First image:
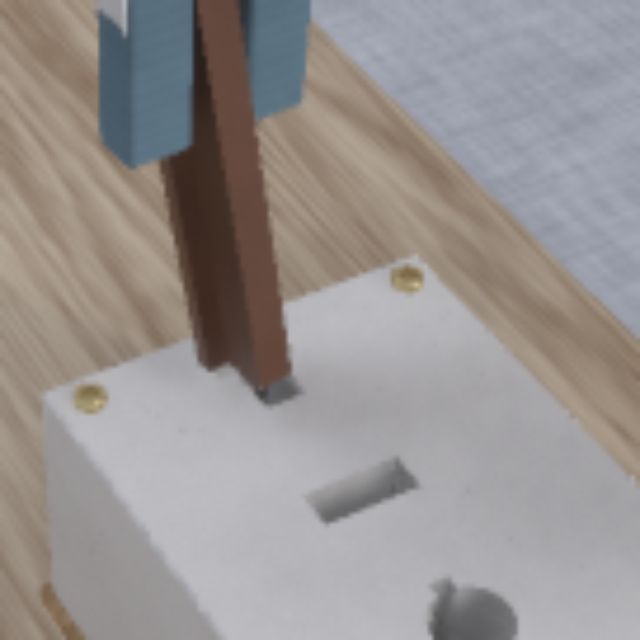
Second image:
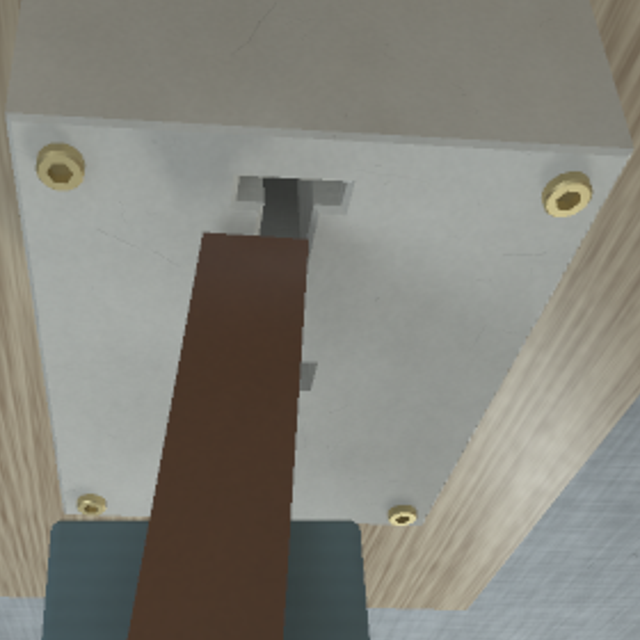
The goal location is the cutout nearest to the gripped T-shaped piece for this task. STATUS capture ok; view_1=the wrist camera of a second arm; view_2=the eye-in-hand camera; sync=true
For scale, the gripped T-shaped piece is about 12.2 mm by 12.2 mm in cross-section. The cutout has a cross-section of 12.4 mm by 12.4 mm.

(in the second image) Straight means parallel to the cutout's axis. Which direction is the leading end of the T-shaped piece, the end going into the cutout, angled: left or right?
right
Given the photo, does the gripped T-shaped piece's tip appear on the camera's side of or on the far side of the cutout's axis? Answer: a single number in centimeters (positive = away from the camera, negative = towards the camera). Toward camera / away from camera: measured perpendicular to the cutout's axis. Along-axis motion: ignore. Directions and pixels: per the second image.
0.25
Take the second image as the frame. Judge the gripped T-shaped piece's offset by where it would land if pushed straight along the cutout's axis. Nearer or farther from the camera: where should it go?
nearer
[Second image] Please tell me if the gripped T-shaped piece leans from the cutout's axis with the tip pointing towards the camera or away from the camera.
Away
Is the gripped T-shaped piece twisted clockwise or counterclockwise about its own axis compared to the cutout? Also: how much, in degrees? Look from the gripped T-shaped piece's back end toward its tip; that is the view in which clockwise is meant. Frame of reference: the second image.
Counterclockwise, 4°
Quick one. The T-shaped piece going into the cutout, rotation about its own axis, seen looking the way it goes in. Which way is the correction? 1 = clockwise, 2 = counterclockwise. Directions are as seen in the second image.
1
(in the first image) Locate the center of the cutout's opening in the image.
(262, 373)
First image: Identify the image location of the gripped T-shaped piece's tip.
(254, 364)
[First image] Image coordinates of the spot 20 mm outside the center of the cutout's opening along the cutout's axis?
(270, 269)
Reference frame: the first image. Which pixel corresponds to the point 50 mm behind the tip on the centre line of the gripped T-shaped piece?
(201, 51)
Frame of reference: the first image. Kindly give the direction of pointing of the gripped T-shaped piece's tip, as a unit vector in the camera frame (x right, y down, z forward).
[0.17, 0.64, 0.75]
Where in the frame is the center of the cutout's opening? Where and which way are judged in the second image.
(285, 225)
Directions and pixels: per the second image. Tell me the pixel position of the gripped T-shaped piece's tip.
(253, 279)
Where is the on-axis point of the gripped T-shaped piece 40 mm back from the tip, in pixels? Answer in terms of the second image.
(221, 538)
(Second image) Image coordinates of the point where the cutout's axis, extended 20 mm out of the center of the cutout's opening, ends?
(293, 357)
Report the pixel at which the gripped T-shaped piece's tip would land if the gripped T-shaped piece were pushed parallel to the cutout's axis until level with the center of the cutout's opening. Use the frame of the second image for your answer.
(252, 243)
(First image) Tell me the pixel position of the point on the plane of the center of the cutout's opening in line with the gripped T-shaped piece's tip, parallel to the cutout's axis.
(252, 393)
